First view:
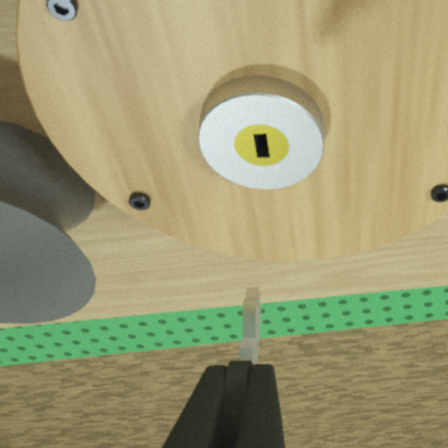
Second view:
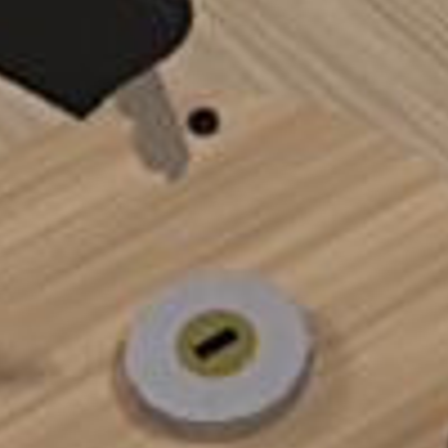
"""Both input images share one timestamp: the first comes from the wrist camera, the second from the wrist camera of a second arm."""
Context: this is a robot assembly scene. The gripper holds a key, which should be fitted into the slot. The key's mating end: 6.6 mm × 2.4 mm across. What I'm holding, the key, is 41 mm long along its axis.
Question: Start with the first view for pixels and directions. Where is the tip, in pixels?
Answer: x=253, y=290
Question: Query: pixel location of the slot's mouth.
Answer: x=261, y=145
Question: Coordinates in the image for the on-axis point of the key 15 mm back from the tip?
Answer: x=248, y=352
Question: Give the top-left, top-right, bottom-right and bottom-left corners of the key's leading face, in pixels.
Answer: x=246, y=287, x=258, y=287, x=260, y=293, x=247, y=294
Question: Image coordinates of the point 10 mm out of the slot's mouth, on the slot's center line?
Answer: x=259, y=177
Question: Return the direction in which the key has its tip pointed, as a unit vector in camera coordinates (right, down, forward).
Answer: [-0.03, -0.79, 0.61]
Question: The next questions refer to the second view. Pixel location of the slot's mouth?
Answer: x=216, y=343
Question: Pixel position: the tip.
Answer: x=171, y=175
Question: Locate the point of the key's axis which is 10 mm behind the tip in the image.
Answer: x=151, y=128
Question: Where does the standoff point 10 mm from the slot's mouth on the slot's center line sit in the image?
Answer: x=206, y=306
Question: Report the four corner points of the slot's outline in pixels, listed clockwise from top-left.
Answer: x=191, y=348, x=231, y=325, x=241, y=338, x=201, y=362
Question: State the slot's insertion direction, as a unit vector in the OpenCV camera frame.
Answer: [0.03, 0.48, 0.88]
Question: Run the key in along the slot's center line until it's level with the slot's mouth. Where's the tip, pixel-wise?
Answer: x=216, y=343
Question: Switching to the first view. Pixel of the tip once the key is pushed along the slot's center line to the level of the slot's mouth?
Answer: x=261, y=146
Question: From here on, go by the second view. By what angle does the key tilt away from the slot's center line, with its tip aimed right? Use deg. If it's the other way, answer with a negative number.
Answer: 5
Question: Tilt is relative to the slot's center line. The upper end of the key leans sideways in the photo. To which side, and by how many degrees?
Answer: Left, 5°
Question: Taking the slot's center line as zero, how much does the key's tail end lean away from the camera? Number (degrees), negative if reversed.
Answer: -1
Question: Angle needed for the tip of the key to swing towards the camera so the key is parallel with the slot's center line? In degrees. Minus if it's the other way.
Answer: 1
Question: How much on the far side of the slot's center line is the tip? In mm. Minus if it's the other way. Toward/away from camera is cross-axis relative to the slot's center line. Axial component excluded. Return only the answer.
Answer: 0.0
